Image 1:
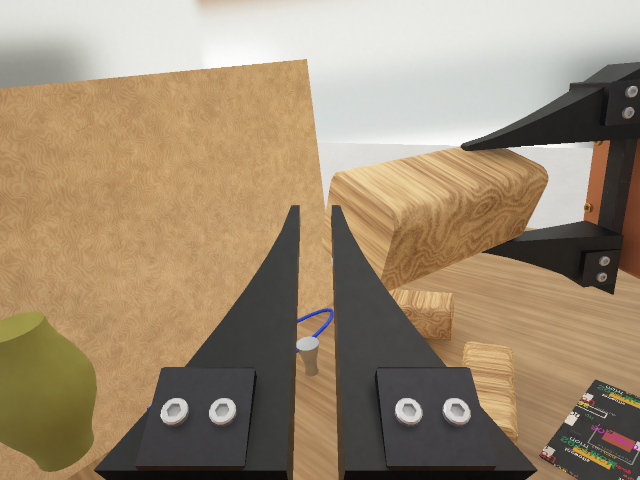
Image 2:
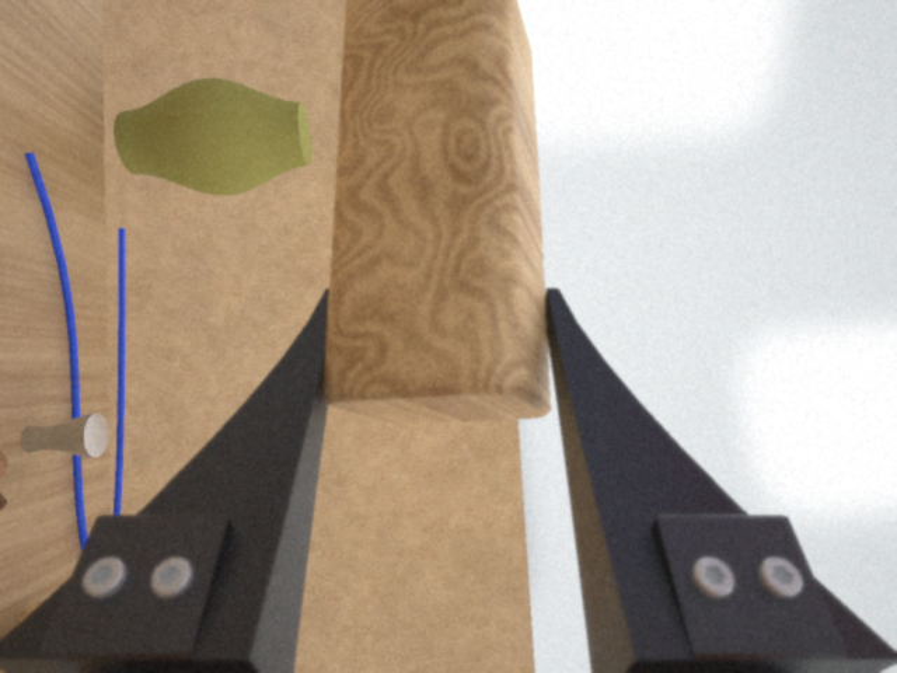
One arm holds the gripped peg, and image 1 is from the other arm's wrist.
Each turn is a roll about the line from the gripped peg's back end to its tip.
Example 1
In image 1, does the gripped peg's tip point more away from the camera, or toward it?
Toward

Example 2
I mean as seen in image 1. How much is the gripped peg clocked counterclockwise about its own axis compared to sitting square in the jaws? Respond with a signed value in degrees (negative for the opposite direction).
-20

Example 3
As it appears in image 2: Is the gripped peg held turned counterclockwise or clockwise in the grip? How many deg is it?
Counterclockwise, 20°

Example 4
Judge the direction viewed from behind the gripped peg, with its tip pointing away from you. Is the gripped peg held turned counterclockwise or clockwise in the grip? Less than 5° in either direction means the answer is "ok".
Counterclockwise
